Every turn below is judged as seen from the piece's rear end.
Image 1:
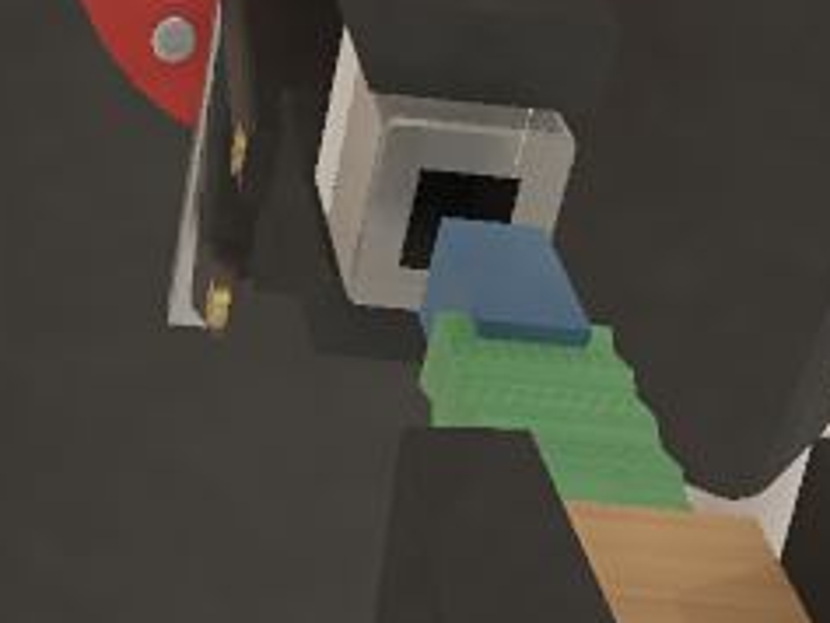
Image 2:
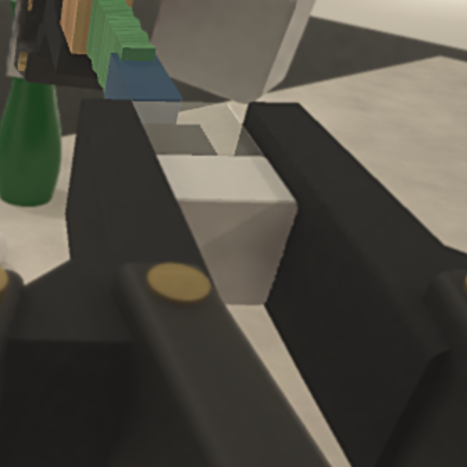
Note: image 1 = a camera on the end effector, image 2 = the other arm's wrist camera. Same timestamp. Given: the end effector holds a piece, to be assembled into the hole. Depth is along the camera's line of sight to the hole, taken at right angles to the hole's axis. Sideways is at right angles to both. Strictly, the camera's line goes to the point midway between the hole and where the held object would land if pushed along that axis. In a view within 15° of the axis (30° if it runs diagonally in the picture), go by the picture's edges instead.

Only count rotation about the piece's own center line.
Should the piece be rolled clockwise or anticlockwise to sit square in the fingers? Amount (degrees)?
Anticlockwise, 4°
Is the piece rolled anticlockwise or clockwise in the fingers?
Clockwise
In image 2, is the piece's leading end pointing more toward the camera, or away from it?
Toward
